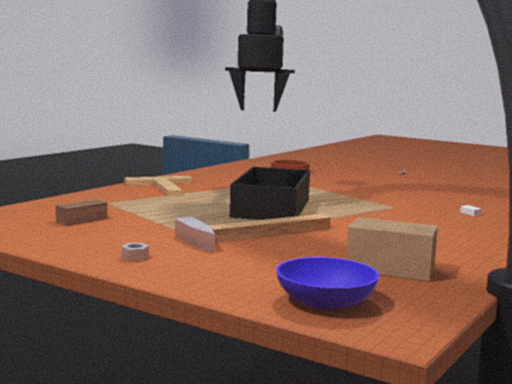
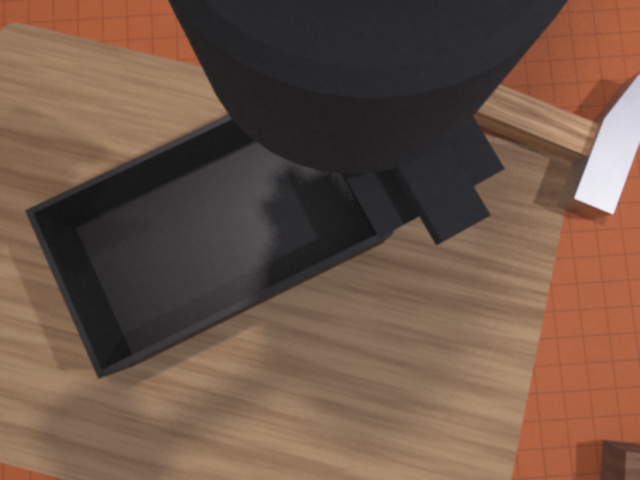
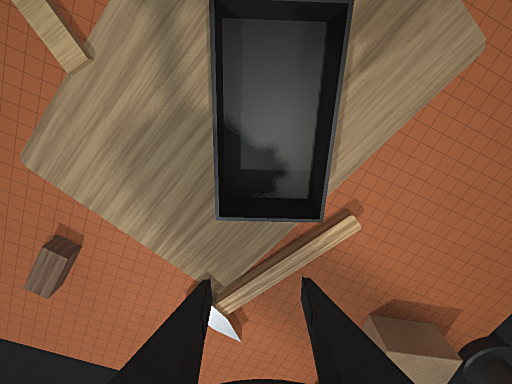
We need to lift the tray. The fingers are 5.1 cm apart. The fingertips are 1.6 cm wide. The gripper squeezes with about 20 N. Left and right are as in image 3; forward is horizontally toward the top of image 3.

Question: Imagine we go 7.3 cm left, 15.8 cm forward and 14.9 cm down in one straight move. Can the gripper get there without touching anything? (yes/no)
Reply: no
